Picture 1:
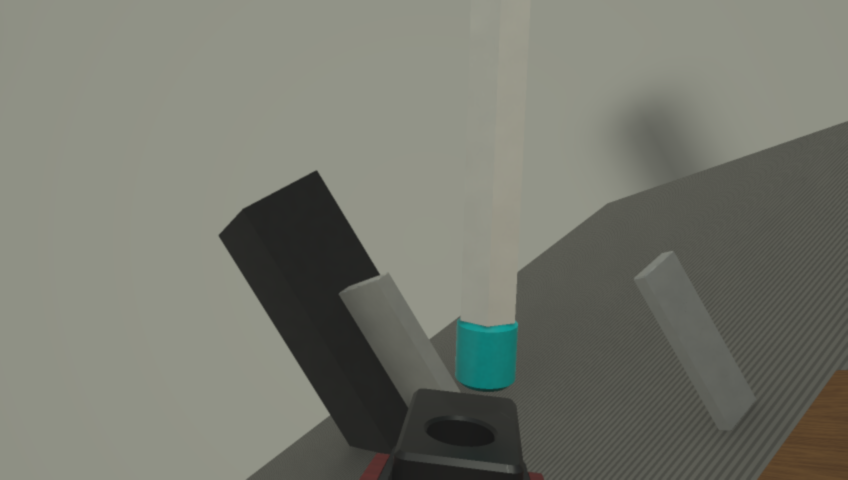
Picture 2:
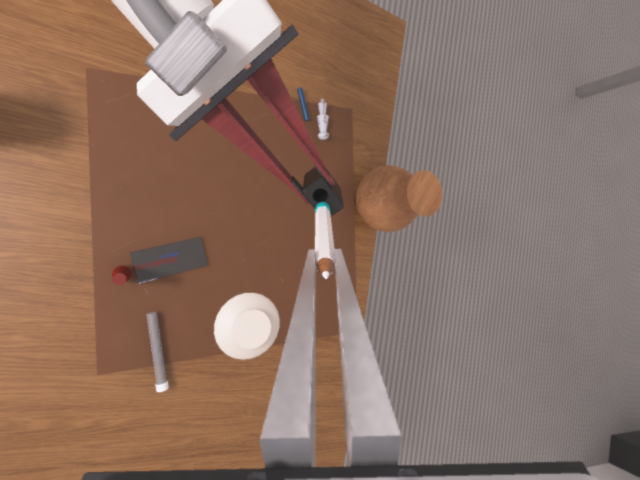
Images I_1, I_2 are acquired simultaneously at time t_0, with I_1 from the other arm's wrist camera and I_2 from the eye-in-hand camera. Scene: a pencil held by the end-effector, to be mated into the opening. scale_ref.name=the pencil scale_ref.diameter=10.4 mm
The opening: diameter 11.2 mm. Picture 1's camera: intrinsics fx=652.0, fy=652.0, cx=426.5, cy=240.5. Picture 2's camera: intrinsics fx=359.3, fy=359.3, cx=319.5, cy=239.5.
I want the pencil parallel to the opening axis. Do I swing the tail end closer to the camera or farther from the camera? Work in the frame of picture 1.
Farther

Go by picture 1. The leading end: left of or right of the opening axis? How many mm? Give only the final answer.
Right, 3 mm

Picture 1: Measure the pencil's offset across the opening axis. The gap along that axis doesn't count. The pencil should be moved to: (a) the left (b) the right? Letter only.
a

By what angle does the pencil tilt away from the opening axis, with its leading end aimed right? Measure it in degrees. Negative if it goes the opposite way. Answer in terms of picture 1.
+3

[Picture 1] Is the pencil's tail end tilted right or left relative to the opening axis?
Left

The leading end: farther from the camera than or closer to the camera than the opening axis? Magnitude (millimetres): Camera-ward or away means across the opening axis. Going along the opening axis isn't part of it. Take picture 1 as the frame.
Farther, 7 mm

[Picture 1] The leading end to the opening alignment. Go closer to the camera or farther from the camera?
Closer
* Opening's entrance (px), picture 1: (460, 430)
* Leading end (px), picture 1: (484, 382)
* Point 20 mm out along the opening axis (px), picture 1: (472, 311)
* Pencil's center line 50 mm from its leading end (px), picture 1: (497, 87)
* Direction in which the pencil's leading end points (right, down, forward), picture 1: [-0.02, 0.98, 0.18]
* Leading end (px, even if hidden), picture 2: (322, 208)
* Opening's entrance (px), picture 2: (320, 196)
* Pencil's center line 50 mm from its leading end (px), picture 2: (323, 229)
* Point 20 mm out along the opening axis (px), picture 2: (320, 204)
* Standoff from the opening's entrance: 6 mm
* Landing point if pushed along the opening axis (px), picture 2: (322, 205)
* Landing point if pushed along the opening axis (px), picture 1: (481, 415)

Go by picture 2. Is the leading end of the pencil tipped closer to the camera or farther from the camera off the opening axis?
Farther

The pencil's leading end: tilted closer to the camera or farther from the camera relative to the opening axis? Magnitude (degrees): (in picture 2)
Farther, 5°

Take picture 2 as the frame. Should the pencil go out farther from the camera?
No
